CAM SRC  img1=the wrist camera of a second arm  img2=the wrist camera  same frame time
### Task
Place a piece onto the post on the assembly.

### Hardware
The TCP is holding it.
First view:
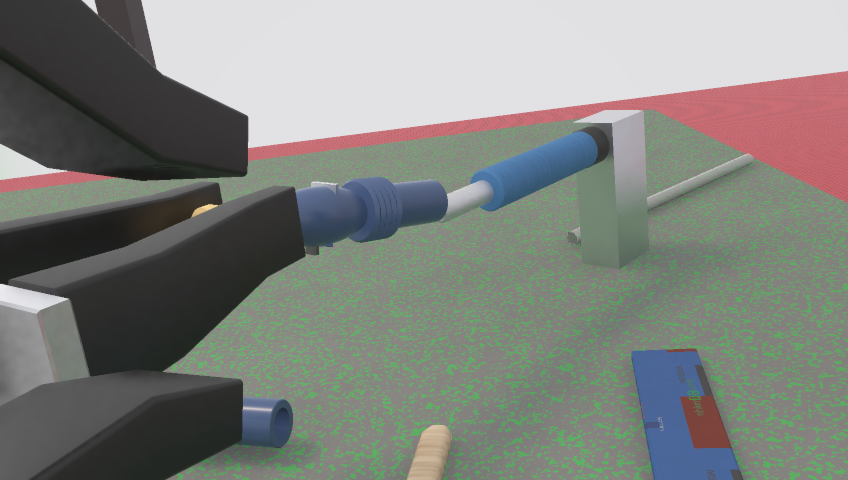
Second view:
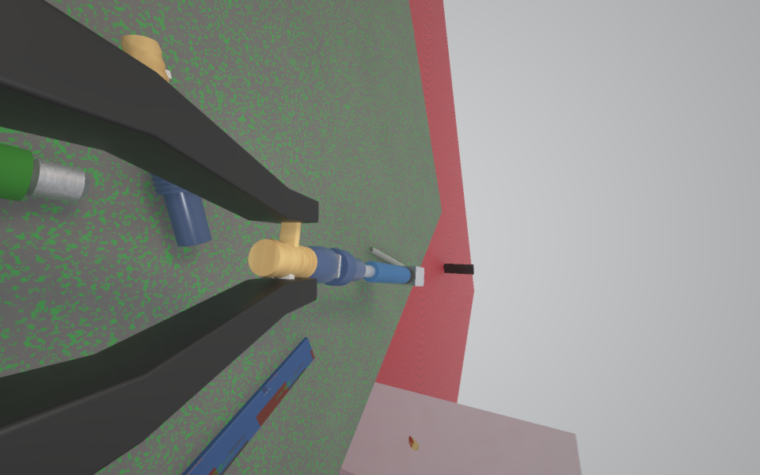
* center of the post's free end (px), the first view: (438, 211)
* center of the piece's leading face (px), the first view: (432, 200)
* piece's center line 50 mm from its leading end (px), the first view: (316, 216)
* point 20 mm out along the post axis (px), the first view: (397, 229)
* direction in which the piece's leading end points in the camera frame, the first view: [0.68, -0.12, 0.73]
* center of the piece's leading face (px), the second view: (355, 269)
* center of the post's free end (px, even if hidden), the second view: (351, 269)
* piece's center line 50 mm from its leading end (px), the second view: (317, 264)
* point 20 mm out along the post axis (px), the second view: (333, 267)
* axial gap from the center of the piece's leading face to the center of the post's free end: 2.4 mm
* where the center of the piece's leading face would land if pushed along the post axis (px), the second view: (357, 269)
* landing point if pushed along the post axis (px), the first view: (437, 199)

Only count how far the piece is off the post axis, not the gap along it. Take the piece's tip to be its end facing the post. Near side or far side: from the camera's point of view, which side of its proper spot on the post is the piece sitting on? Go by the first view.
Near side

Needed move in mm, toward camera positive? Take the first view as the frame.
-1.7 mm

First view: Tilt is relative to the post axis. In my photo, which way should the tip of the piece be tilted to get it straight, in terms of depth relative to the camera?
Toward the camera

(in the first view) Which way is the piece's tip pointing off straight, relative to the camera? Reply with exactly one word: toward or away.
away

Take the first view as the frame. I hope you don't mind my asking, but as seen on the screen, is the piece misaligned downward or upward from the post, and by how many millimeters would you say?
Upward, 4.1 mm

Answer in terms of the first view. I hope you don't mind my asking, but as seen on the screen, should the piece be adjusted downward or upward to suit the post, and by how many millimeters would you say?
Downward, 4.1 mm

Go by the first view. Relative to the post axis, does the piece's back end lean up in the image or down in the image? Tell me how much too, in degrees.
up, 10 degrees

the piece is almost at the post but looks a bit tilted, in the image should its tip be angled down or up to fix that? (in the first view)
its tip should be angled up.

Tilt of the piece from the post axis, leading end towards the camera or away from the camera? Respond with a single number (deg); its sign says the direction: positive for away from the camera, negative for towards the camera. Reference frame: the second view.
11

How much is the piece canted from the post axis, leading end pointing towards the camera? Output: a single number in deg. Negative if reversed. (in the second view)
-11
